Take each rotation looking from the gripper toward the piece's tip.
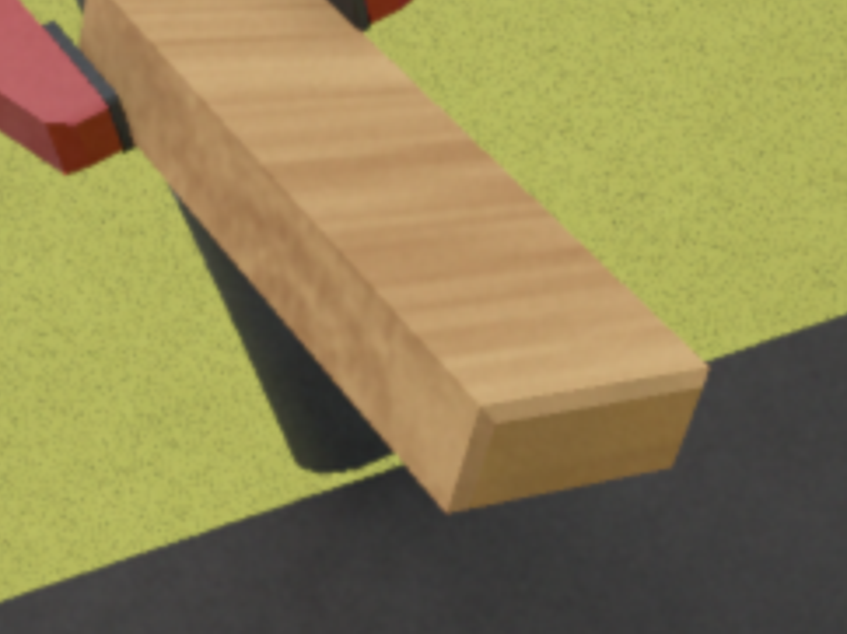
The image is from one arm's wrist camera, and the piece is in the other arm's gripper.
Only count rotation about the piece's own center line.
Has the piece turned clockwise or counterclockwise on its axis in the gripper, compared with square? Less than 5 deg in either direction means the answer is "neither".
Counterclockwise
